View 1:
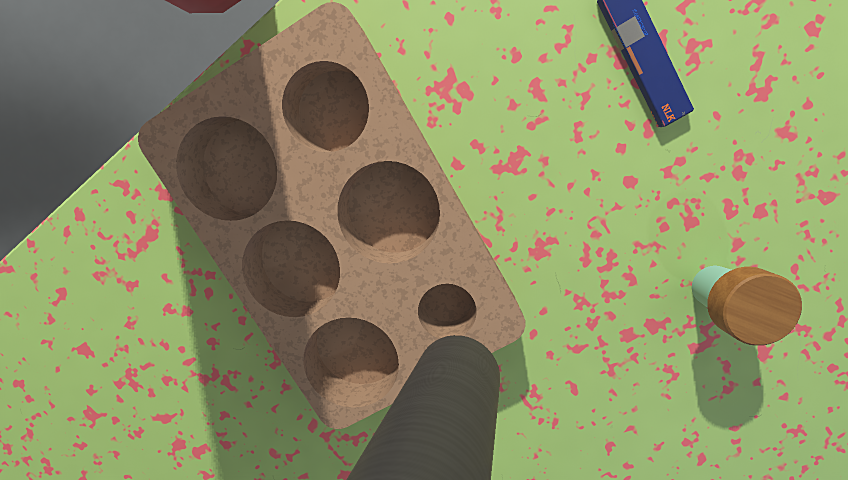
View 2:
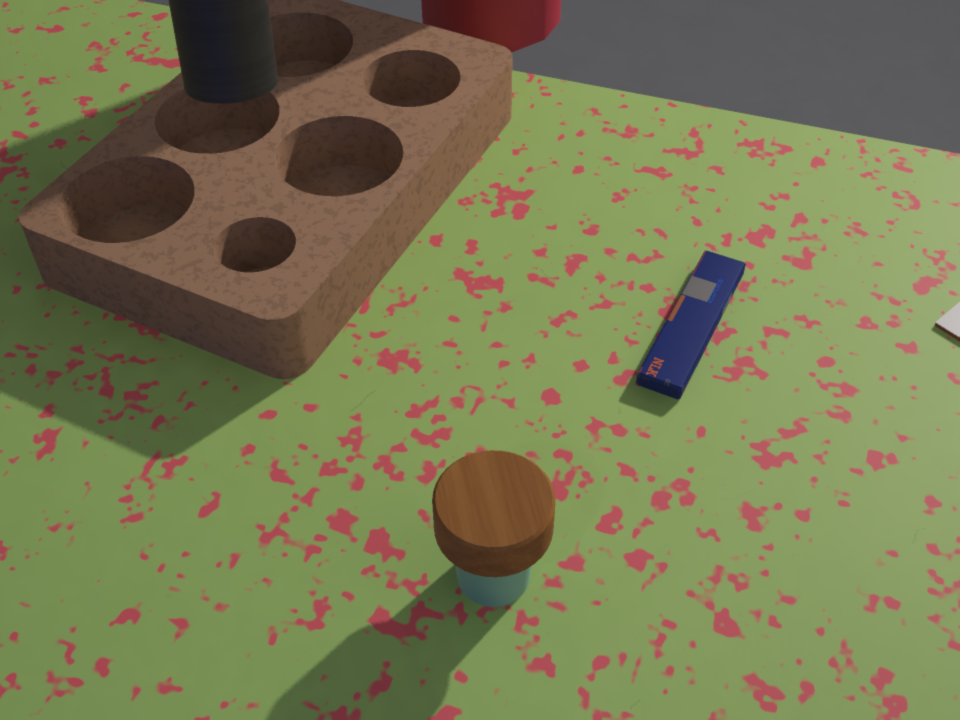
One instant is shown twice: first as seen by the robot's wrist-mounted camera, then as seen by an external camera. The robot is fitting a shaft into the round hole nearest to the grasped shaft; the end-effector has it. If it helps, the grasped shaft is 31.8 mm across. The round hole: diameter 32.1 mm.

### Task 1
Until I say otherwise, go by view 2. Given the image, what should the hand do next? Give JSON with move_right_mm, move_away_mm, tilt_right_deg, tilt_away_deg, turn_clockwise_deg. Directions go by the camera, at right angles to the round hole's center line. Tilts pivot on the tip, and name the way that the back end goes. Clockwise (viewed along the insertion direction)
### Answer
{"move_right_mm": -3.0, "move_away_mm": 3.5, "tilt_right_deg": -2, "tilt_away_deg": -10, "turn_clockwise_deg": 0}
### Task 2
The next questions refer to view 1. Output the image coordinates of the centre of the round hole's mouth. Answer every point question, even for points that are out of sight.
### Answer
(447, 311)
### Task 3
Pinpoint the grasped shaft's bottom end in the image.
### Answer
(458, 375)
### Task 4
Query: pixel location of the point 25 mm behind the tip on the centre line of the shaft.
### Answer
(448, 404)
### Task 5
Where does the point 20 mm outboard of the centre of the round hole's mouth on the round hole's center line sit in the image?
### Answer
(447, 325)
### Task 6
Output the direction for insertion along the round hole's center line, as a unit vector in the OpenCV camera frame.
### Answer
[0.05, -0.19, 0.98]
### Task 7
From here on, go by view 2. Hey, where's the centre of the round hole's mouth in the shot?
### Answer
(254, 244)
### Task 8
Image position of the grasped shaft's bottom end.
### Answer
(231, 83)
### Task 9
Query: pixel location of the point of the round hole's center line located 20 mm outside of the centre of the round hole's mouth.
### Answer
(246, 204)
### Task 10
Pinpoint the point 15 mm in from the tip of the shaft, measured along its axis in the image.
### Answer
(224, 41)
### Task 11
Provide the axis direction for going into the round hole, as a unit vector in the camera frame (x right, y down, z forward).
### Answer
[0.01, 0.67, 0.74]
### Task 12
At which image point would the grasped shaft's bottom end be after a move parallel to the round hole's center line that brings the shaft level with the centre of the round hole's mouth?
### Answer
(263, 248)
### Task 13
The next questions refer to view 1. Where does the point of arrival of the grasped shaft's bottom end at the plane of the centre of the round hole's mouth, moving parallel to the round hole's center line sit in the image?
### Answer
(455, 309)
